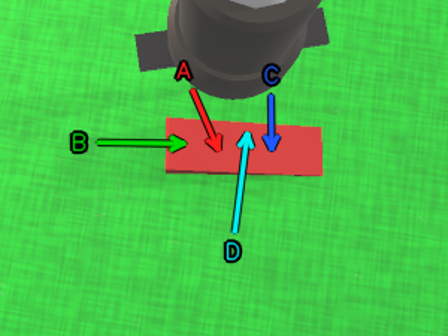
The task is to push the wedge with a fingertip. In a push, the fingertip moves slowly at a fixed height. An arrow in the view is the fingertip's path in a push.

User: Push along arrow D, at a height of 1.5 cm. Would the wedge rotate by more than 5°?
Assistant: Yes.
